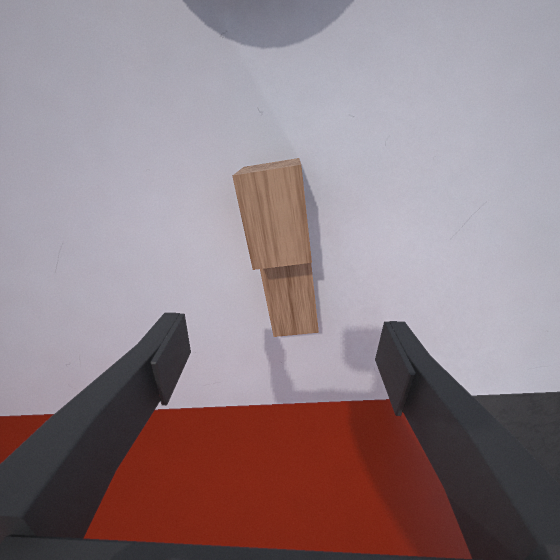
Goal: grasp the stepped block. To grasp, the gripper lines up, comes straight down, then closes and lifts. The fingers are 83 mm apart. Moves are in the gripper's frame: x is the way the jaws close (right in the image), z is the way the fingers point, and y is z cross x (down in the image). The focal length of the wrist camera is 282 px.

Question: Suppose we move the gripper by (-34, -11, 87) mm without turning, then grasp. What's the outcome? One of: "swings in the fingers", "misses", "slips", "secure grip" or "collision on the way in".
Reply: collision on the way in
